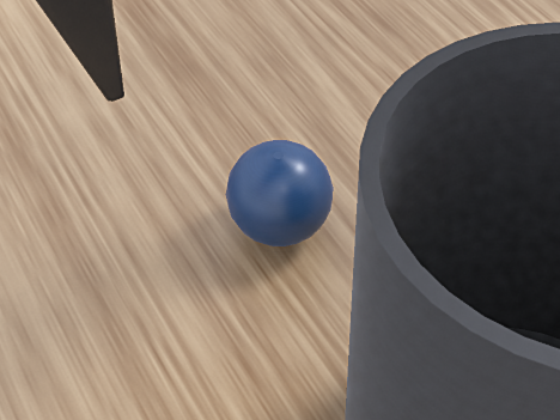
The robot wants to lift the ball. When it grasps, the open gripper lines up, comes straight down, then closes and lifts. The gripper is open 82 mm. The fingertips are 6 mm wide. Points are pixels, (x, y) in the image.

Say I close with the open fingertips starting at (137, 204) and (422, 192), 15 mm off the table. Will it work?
Yes
